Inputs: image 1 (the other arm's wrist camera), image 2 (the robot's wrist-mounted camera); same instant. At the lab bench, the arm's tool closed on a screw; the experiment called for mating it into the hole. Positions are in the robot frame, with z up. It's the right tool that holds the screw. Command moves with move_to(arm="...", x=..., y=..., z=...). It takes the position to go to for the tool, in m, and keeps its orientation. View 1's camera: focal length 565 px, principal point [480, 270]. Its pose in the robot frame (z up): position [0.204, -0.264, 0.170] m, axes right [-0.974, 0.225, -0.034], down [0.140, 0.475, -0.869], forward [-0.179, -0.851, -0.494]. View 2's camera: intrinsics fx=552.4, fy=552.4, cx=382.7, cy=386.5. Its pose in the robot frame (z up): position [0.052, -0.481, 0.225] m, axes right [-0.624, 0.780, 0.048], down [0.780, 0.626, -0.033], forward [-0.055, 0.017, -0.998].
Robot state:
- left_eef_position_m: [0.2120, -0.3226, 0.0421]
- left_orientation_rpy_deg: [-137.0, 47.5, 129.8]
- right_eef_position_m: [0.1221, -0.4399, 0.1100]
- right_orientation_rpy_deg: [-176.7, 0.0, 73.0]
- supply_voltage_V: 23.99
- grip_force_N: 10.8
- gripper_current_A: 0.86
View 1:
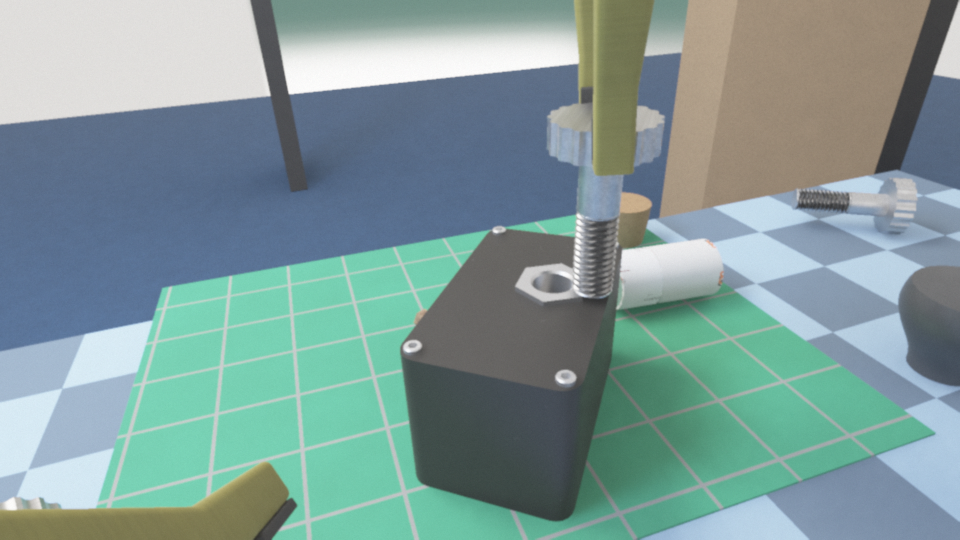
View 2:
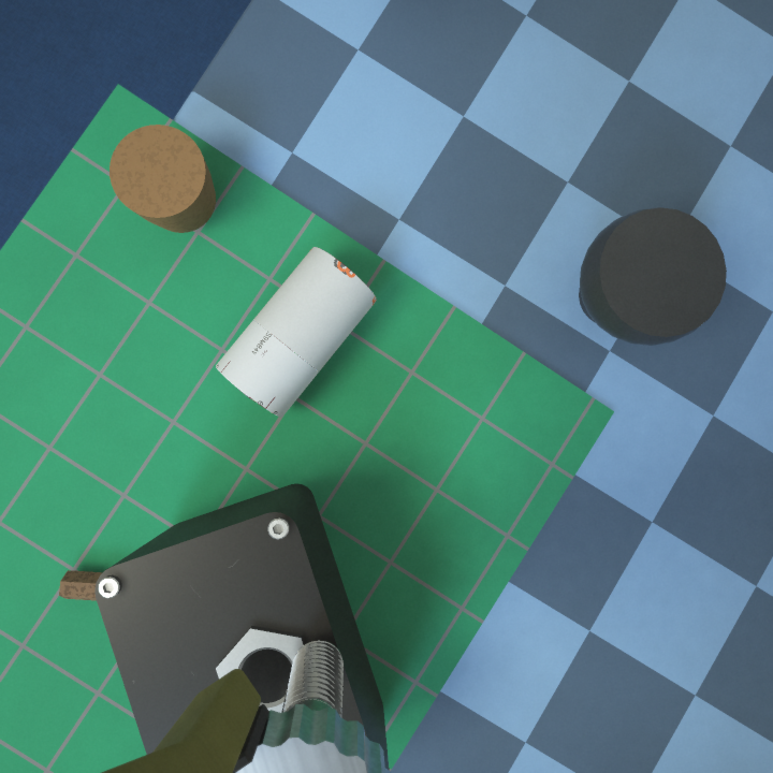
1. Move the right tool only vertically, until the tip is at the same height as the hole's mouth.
move_to(arm="right", x=0.1221, y=-0.4399, z=0.1097)
